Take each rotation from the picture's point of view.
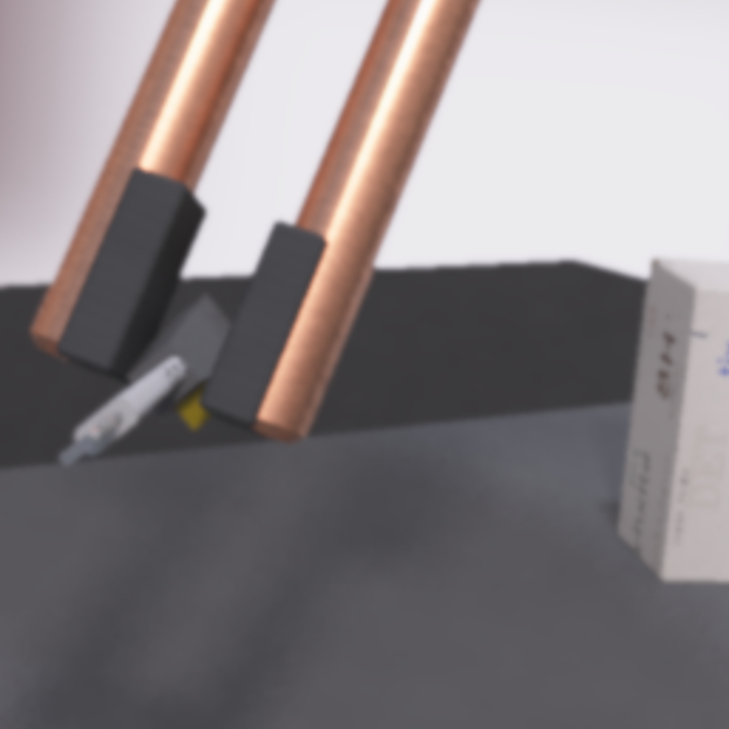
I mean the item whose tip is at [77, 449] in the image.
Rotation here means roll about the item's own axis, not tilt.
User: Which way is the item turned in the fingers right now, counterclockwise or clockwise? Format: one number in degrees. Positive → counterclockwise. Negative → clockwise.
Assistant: -30.5

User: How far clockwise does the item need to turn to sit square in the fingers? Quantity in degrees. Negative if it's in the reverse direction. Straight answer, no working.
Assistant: -30.5
